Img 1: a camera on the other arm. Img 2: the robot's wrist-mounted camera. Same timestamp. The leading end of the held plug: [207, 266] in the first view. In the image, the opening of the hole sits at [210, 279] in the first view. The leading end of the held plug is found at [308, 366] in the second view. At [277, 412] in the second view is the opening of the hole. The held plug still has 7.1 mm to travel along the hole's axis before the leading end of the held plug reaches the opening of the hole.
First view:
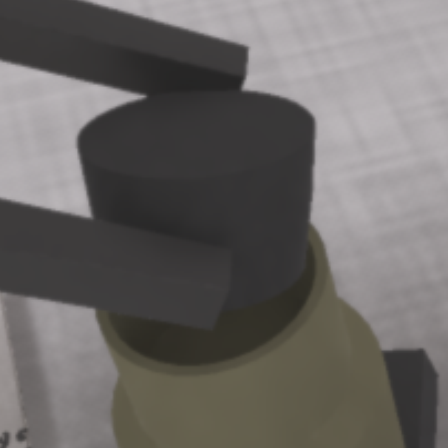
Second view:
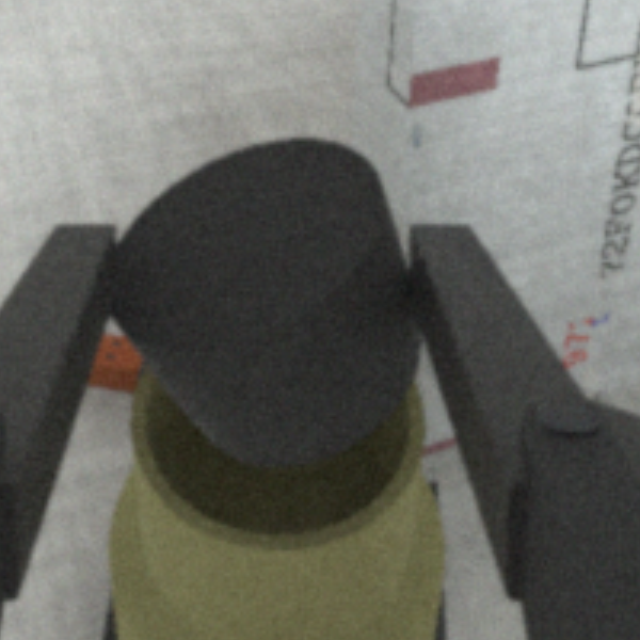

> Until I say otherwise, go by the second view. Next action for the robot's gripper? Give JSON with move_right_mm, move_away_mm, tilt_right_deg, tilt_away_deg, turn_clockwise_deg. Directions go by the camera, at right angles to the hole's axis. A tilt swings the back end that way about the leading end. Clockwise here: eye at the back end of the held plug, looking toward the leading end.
{"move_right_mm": -3.6, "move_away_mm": -1.6, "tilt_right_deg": 22, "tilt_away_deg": -6, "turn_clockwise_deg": 0}
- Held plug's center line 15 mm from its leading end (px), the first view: [200, 175]
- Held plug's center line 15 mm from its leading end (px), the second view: [263, 279]
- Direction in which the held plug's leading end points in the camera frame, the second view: [0.36, 0.82, 0.45]
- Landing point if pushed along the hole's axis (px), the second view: [306, 402]
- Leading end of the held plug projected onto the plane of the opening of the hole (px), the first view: [218, 297]
